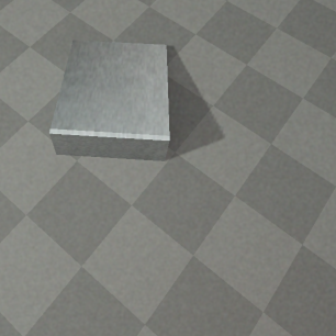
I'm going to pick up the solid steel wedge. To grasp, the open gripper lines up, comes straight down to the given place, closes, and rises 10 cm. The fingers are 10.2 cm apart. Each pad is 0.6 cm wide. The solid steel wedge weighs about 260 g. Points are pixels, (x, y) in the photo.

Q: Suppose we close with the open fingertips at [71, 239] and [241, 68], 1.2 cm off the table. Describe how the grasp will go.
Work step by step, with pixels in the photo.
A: Way in: clear.
The fingers overlap it by 0.8 cm from their tips.
They only catch its edge, so the first finger pushes it aside.
Answer: A finger catches its edge, and pushes it aside.
